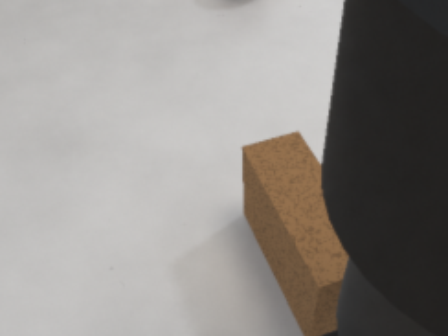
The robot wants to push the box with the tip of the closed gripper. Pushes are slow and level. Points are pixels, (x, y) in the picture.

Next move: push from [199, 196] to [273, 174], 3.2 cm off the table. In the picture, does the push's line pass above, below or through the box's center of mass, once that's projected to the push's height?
Above it

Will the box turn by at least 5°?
Yes
